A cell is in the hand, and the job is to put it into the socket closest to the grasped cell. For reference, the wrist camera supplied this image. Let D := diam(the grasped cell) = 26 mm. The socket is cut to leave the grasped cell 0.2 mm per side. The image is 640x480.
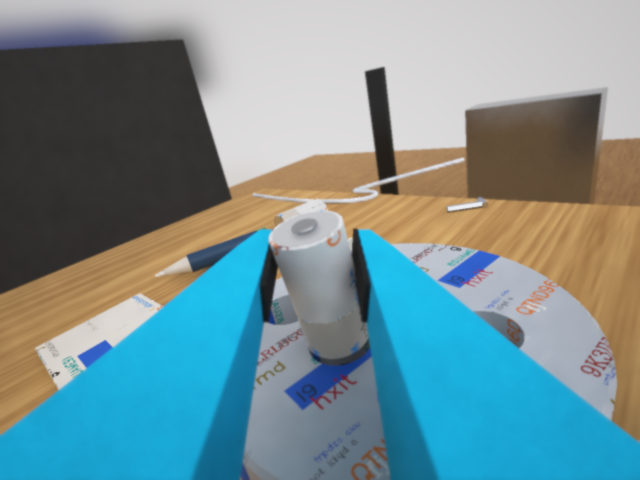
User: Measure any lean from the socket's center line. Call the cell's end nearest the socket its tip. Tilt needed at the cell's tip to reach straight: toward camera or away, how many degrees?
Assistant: Toward, 6°

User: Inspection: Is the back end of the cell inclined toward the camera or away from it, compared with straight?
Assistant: The back end is inclined 6° toward the camera.

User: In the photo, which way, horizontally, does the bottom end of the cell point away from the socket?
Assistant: Right

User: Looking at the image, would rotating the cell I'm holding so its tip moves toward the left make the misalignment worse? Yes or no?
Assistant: No

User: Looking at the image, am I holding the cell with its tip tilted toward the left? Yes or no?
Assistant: No
